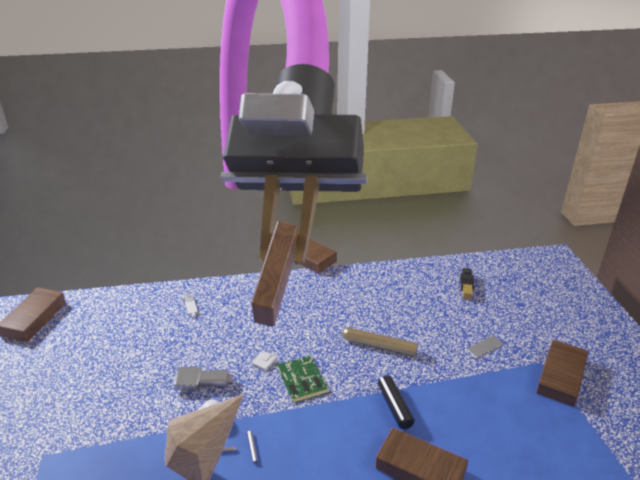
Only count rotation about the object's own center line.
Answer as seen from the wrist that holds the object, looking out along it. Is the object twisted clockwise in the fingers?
No
